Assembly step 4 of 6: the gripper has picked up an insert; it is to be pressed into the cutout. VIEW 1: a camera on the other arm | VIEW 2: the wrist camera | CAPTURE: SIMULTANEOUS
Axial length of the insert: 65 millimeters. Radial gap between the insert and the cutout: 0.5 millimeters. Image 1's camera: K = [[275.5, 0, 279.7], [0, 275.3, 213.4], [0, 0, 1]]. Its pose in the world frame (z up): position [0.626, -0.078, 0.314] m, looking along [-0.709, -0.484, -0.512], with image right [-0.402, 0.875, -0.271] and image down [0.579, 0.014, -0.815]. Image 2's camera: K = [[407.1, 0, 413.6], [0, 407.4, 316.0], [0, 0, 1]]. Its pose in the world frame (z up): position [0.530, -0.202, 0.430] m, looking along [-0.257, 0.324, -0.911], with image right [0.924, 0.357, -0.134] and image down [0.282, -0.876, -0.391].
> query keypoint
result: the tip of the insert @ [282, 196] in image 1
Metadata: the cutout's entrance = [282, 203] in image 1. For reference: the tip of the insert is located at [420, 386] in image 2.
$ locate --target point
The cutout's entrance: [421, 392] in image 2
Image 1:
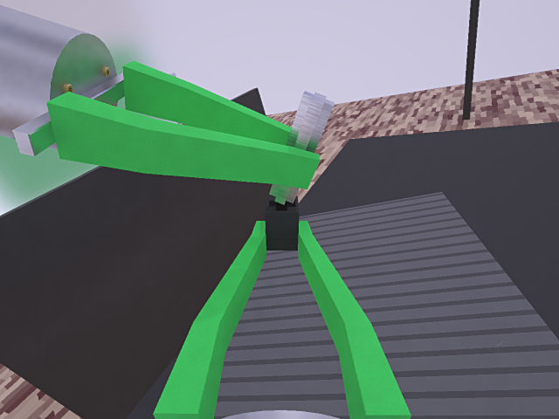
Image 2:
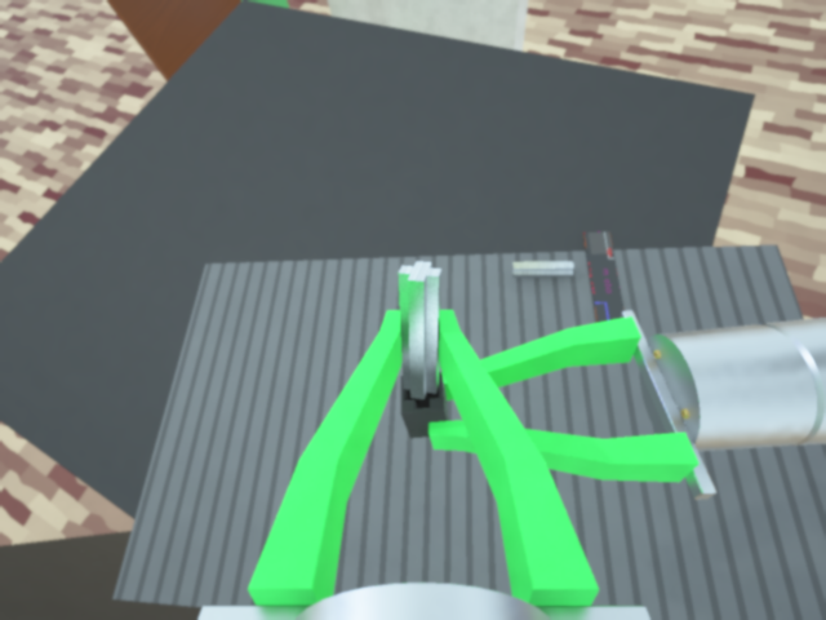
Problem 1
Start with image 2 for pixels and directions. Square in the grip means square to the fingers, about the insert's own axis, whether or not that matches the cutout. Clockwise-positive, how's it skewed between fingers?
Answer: +12°
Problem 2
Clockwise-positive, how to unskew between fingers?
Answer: -12°
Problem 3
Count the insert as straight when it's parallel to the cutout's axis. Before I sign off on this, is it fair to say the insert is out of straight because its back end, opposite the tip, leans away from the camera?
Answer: Yes
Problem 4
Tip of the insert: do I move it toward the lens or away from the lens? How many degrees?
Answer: Away from the lens, 15°
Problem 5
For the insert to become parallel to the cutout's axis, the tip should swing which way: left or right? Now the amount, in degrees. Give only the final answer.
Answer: right, 11 degrees
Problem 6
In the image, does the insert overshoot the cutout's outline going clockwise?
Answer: Yes.
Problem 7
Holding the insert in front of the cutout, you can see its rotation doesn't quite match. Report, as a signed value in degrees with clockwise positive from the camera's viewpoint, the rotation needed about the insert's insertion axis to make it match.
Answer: -12 degrees
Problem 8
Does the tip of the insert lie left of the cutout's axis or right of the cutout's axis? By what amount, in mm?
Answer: right, 0.3 mm
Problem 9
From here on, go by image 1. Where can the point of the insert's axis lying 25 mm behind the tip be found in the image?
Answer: [294, 164]
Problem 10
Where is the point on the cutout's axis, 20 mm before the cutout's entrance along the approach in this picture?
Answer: [282, 175]
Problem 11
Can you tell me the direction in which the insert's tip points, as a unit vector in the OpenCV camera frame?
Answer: [-0.29, 0.73, 0.62]
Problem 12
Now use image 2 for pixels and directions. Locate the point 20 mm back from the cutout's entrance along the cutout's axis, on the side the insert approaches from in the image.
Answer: [416, 371]
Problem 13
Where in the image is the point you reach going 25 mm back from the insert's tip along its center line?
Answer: [420, 347]
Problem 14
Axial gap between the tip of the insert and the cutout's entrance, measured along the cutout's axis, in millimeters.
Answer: 5.6 mm
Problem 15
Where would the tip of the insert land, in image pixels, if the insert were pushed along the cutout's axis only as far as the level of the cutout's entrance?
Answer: [422, 391]
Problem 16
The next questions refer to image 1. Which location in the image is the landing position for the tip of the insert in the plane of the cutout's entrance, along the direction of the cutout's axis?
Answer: [282, 203]
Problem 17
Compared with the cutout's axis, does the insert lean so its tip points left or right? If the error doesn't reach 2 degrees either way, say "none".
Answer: left
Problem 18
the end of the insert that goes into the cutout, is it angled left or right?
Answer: left
